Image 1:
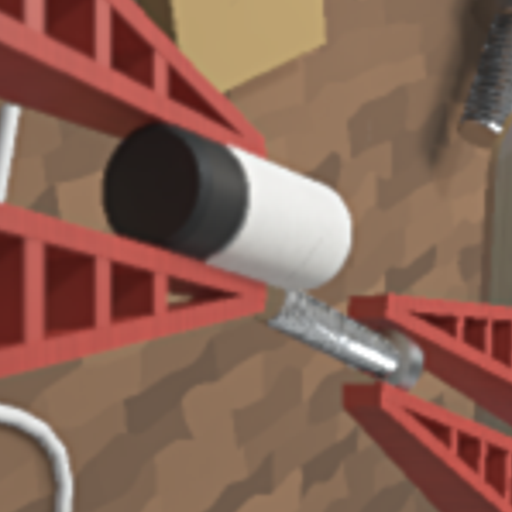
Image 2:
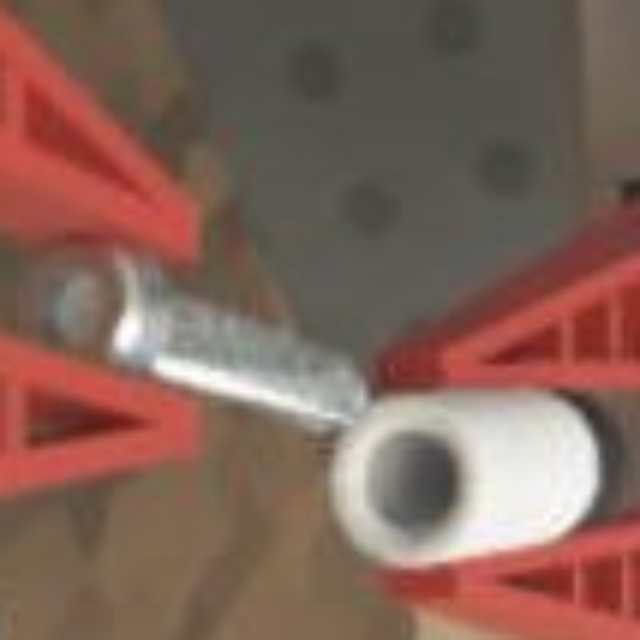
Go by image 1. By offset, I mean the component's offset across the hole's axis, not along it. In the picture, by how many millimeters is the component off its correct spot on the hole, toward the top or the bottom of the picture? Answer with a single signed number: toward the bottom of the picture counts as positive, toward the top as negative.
+7.0 mm
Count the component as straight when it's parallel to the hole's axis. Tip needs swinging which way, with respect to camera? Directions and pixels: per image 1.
Toward the camera.
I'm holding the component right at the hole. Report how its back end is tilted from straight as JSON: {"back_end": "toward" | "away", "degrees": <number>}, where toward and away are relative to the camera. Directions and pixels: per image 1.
{"back_end": "toward", "degrees": 4}
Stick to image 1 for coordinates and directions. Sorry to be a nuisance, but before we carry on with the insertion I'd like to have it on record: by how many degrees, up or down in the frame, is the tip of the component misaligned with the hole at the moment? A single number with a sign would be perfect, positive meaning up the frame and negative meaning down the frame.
+8°
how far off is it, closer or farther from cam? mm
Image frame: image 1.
farther, 2.4 mm
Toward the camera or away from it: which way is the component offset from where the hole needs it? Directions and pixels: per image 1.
Away
